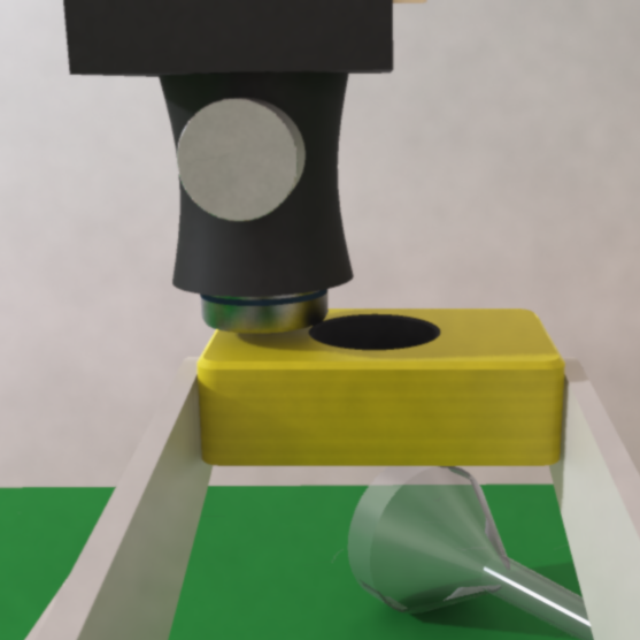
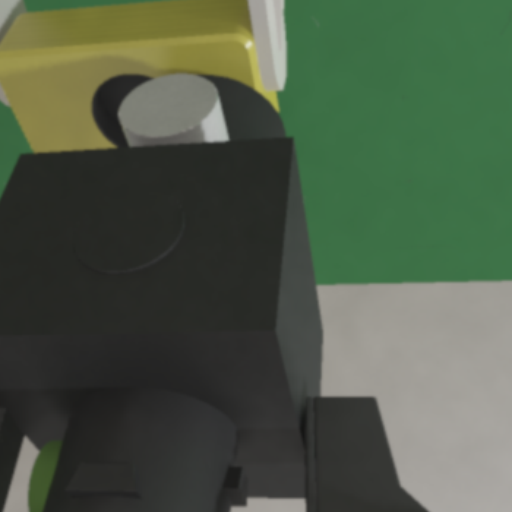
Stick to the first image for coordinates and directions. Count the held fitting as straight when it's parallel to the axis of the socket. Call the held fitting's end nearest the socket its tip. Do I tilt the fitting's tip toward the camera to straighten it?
No.

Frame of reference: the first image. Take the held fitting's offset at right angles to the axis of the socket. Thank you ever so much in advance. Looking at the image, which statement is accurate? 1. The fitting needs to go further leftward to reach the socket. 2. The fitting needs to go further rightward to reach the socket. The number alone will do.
2

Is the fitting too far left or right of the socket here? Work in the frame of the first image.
left

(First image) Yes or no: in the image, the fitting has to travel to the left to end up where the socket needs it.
No
